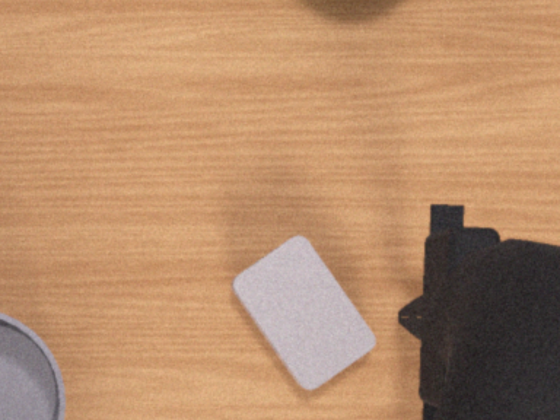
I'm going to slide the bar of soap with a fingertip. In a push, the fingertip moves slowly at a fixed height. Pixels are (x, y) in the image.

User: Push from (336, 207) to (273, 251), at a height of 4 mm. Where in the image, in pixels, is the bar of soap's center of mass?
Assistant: (302, 312)

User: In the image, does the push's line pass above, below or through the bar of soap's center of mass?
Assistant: Above it

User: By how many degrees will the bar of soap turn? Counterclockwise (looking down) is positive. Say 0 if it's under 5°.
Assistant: 21
